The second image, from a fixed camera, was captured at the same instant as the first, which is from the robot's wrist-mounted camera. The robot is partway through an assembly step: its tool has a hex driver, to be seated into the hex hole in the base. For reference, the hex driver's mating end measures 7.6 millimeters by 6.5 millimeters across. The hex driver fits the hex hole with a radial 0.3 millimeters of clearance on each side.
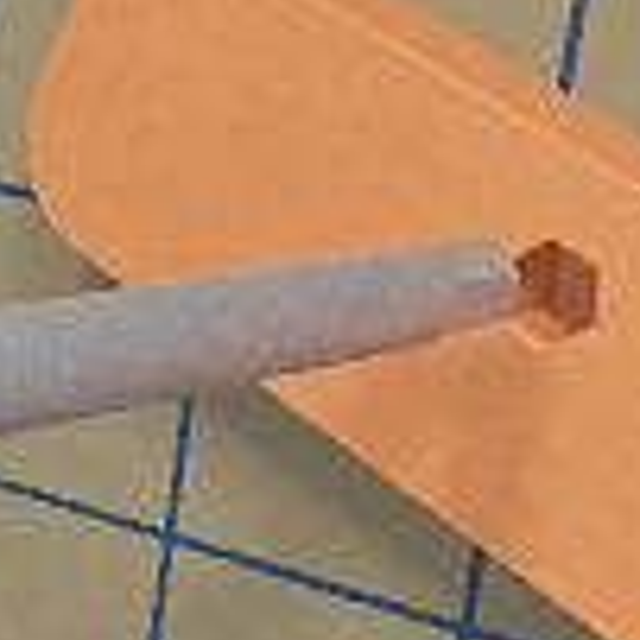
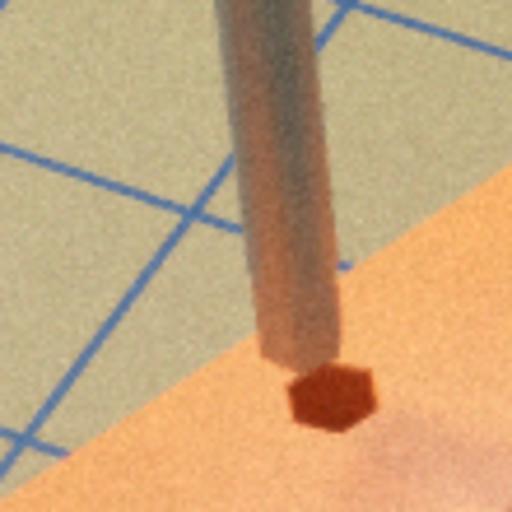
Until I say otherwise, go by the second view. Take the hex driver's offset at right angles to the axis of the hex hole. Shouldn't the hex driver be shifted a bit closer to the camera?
No
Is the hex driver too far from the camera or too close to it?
Too close to the camera, by 0.8 mm.
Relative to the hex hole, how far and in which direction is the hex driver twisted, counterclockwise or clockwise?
It's twisted 14° clockwise.
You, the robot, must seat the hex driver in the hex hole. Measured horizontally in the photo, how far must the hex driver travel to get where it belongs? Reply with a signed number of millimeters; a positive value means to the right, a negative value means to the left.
+2.1 mm
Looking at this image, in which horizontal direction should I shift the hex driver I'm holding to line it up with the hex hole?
To the right.
